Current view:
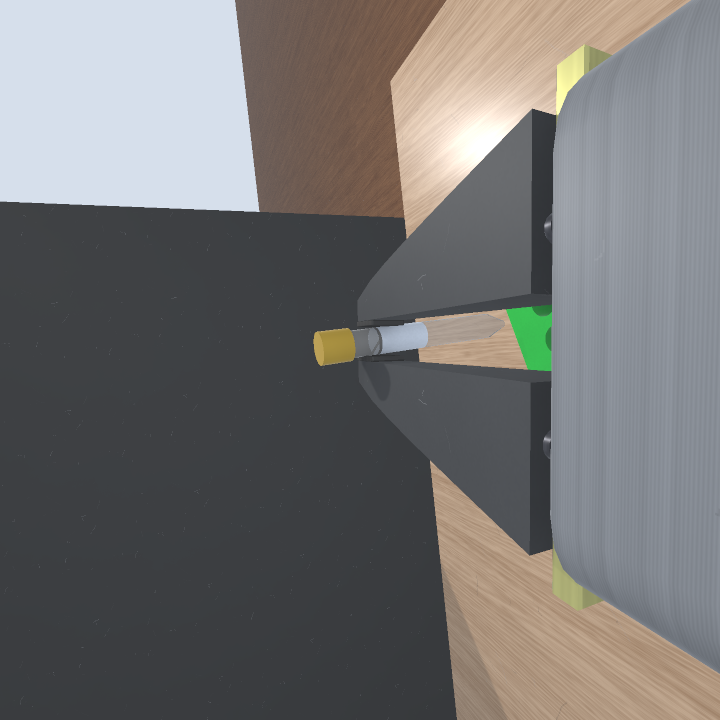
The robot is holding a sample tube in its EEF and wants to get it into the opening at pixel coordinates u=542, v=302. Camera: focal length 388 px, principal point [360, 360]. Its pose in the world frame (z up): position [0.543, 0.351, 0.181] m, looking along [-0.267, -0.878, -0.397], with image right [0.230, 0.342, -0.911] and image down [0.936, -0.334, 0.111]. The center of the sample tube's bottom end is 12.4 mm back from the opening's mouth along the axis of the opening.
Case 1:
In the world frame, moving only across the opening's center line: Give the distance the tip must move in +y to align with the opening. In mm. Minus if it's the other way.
13.1
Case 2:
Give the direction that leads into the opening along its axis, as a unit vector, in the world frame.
[0.00, 0.00, -1.00]
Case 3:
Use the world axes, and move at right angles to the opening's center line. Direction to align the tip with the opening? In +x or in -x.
-x
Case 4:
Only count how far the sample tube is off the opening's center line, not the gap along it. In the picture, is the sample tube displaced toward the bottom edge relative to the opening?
Yes
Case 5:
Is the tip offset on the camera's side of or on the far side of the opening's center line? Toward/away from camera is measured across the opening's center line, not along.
far side
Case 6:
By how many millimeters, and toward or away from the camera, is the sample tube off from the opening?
11.0 mm away from the camera.
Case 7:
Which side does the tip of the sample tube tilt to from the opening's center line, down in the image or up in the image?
up
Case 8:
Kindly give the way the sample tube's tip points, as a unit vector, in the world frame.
[-0.02, 0.04, -1.00]
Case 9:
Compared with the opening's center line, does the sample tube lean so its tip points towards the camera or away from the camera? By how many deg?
towards, 1.8°
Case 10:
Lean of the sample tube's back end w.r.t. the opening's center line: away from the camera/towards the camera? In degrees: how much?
away, 1.8°
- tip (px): [503, 323]
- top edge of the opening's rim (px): [542, 287]
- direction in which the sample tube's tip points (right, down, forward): [0.92, -0.14, 0.36]
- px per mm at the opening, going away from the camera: 1.9
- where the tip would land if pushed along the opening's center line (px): [523, 321]
